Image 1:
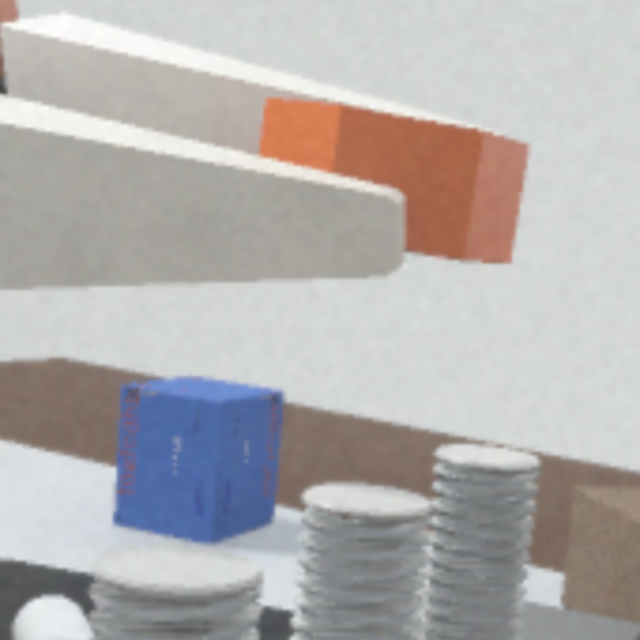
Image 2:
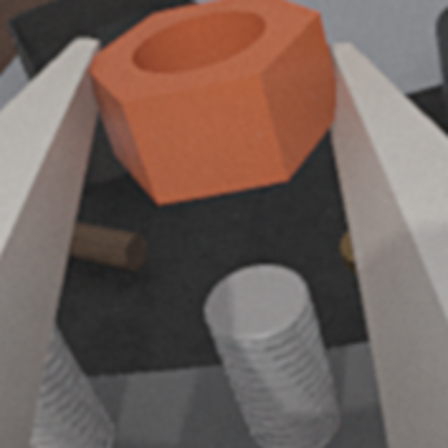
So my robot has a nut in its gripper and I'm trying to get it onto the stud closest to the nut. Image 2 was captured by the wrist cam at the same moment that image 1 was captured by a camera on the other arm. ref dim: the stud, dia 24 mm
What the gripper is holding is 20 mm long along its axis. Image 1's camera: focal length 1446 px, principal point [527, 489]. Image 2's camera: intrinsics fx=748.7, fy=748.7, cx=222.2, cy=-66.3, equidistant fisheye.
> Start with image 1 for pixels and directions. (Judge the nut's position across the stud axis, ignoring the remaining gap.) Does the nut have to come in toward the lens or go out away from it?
out
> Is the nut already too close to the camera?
Yes
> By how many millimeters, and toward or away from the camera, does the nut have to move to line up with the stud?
3.8 mm away from the camera.
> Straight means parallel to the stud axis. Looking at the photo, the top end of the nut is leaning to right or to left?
right
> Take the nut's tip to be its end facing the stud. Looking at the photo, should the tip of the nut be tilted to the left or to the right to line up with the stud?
To the right.
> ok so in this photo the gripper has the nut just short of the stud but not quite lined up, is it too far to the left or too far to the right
too far to the left
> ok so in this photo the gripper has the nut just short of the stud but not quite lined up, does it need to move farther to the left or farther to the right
farther to the right
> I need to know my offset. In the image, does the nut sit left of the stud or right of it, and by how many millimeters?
Left of it, 1.7 mm
